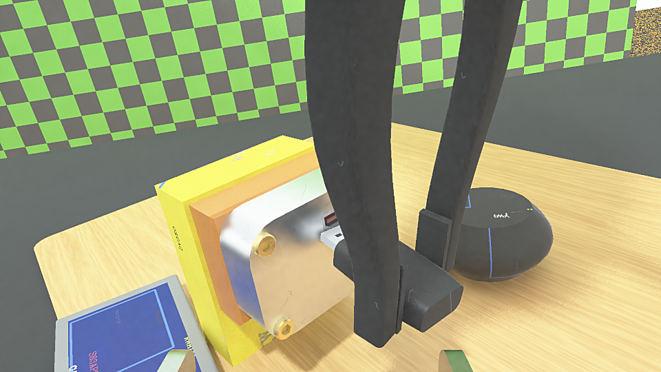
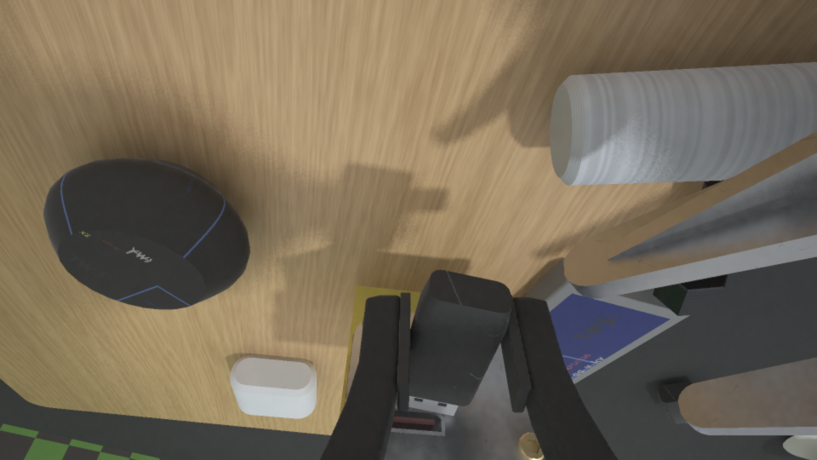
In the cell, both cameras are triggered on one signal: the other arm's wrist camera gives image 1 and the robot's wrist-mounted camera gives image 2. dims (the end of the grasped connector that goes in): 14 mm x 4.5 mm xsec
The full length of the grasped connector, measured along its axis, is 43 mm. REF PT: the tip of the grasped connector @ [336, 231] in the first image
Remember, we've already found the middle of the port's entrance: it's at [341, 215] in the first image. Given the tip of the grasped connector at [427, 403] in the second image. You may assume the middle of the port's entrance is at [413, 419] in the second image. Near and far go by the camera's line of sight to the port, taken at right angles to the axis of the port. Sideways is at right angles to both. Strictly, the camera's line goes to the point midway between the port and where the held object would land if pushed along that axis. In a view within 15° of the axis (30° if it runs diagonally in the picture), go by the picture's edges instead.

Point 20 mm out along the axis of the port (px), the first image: [387, 233]
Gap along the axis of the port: 0.6 mm
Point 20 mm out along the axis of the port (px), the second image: [426, 389]
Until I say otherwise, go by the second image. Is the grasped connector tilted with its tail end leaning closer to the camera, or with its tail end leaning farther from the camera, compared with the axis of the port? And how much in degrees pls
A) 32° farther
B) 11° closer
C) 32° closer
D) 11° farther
D
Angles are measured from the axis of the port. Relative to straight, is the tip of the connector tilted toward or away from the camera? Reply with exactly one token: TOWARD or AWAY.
TOWARD
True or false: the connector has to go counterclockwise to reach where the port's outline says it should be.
True.
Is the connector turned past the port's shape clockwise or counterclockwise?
clockwise
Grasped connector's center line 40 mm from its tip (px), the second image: [466, 300]
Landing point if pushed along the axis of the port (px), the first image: [335, 230]
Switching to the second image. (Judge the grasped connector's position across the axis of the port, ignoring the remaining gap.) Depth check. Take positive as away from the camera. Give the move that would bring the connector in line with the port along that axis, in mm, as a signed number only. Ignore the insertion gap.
-5.3
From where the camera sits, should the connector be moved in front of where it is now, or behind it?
in front
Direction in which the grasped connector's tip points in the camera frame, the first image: [-0.64, -0.41, 0.64]
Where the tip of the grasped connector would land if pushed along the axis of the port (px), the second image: [427, 404]
